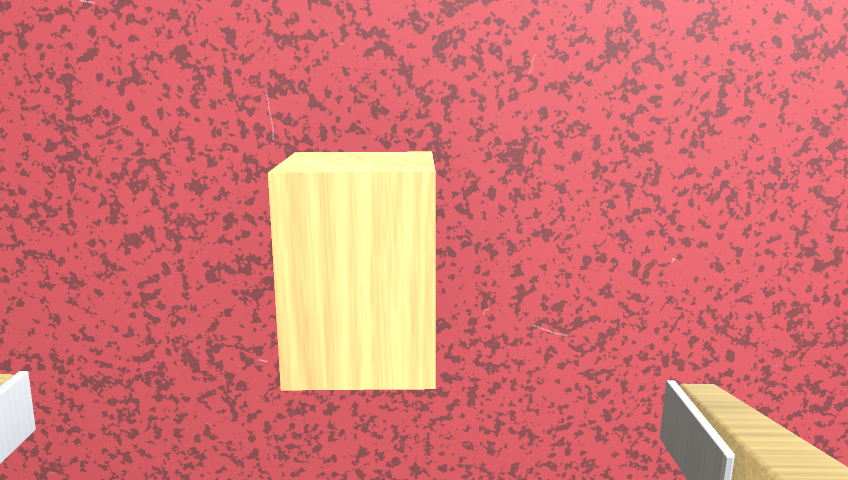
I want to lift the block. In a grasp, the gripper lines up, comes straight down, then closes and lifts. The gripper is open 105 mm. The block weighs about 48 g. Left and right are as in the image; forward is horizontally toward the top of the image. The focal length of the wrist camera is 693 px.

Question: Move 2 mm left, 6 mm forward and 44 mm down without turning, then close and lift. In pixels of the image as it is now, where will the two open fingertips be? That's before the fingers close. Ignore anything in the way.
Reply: [124, 285] and [588, 292]

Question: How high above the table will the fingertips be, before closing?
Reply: 48 mm

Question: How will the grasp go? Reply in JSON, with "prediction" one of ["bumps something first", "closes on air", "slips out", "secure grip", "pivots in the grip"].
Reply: {"prediction": "closes on air"}

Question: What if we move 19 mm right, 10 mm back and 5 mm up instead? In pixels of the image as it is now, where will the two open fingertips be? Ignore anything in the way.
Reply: [142, 467] and [782, 475]

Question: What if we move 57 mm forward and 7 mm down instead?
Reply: [6, 43] and [676, 58]

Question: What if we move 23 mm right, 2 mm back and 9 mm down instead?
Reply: [189, 384] and [771, 393]
